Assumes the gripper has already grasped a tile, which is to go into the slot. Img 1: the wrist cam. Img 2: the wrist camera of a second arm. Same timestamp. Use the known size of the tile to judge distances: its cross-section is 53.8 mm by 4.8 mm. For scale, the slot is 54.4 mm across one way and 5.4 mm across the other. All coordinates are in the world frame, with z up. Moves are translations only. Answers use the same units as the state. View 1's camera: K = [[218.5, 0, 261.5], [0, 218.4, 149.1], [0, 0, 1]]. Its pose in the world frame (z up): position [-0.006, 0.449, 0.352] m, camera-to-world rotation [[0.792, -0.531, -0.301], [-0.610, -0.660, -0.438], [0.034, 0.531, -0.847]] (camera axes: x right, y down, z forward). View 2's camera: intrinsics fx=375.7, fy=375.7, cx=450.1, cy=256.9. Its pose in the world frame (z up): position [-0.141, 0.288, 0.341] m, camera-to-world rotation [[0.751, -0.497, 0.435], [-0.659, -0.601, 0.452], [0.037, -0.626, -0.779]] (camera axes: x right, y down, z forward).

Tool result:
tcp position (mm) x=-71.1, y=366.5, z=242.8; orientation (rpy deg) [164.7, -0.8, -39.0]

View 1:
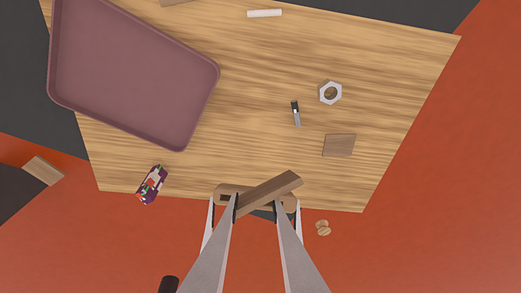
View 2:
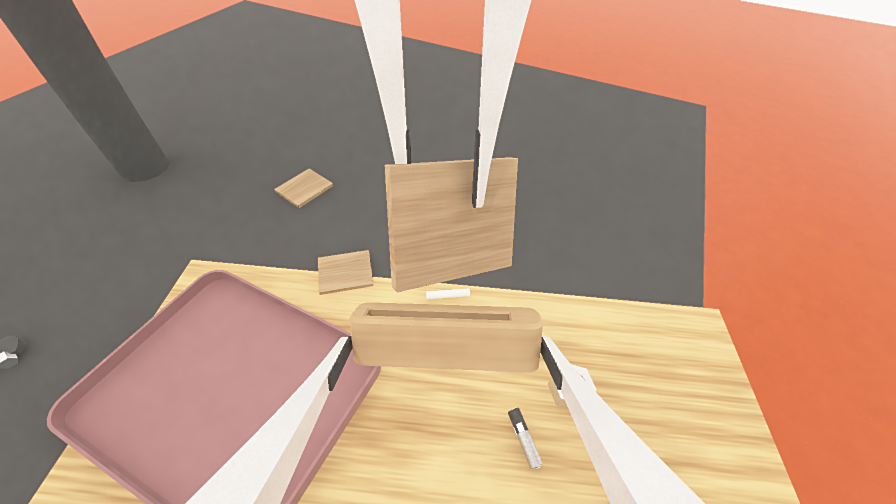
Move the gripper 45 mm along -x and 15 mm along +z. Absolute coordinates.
x=-116.1, y=366.5, z=257.8
